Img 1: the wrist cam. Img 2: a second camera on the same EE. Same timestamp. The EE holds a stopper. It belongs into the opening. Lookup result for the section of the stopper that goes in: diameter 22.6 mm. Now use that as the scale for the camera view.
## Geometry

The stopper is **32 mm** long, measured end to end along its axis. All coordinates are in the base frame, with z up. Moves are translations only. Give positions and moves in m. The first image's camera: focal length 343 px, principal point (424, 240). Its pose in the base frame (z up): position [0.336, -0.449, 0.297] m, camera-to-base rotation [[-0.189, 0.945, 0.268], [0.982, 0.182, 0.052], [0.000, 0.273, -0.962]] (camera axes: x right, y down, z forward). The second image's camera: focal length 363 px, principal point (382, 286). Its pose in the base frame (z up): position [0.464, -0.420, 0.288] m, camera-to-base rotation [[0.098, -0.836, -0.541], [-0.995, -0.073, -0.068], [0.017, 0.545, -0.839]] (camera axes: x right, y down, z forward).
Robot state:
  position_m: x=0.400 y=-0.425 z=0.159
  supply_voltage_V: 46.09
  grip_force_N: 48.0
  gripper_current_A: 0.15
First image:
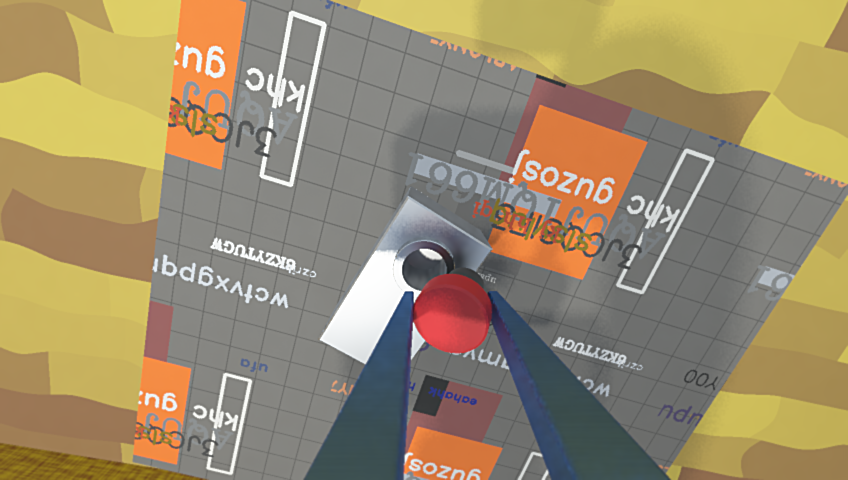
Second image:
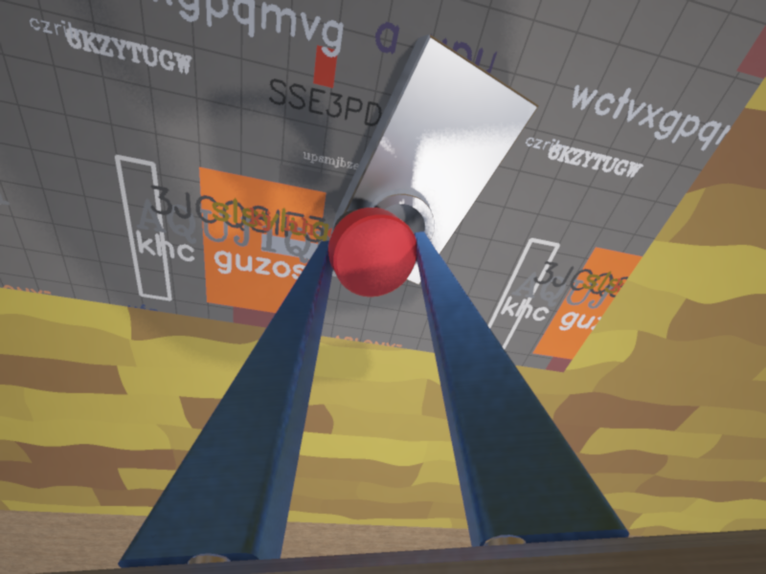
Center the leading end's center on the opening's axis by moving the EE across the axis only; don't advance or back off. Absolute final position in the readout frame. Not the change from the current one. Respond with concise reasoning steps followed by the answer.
Now at x=0.400 y=-0.425 z=0.159
Move by x=-0.001 y=-0.020 z=0.000
x: 0.400 - 0.001 = 0.399
y: -0.425 - 0.020 = -0.445
z: 0.159 + 0.000 = 0.159
Answer: x=0.399 y=-0.445 z=0.159
